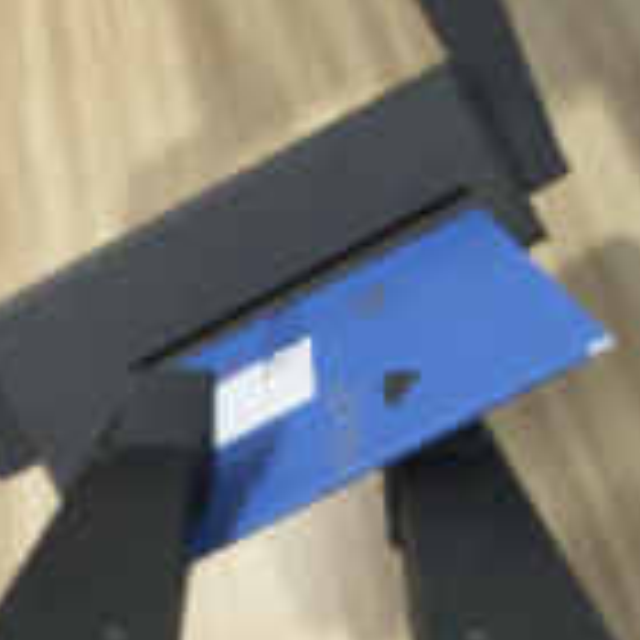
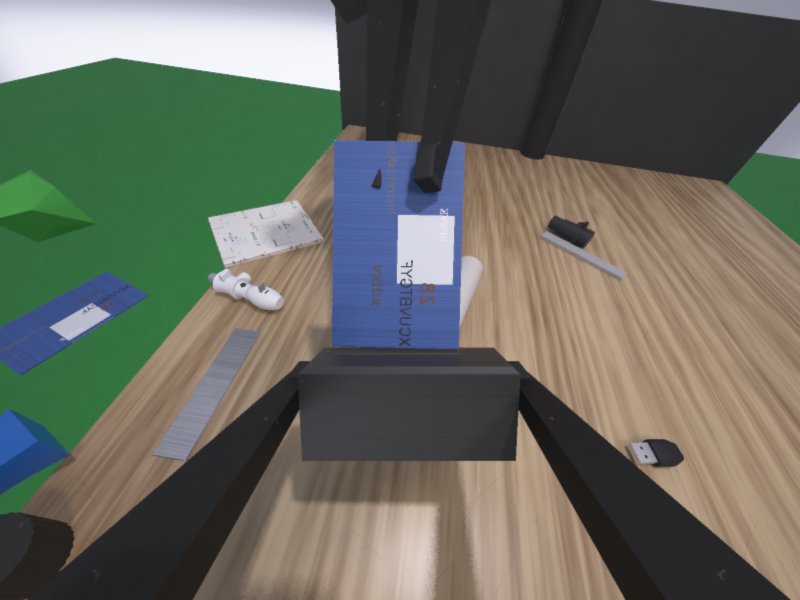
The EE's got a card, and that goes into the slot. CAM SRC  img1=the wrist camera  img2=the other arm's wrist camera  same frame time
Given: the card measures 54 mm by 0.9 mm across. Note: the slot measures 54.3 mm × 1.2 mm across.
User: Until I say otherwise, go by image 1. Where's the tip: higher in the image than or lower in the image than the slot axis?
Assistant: Lower
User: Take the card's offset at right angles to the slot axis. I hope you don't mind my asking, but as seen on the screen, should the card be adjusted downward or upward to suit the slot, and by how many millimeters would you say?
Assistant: Upward, 2.2 mm
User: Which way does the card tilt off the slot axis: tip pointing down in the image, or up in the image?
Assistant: Up
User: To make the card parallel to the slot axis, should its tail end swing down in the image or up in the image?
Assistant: Up
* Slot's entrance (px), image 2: (395, 353)
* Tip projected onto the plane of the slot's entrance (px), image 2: (395, 351)
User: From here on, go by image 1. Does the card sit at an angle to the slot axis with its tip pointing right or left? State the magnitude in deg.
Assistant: Left, 1 degree
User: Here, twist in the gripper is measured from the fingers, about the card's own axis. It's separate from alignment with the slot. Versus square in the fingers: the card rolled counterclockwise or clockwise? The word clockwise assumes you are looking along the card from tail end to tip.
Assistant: Counterclockwise
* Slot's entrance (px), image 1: (302, 280)
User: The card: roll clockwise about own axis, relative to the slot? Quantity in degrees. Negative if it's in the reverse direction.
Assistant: 1
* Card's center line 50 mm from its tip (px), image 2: (397, 229)
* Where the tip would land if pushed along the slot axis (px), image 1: (312, 296)
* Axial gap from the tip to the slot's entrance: 1.7 mm
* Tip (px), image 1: (312, 297)
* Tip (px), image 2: (395, 348)
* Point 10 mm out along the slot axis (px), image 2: (395, 330)
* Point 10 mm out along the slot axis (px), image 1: (300, 286)
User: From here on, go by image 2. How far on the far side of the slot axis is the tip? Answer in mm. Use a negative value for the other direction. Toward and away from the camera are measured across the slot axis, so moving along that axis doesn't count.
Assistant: 2.7
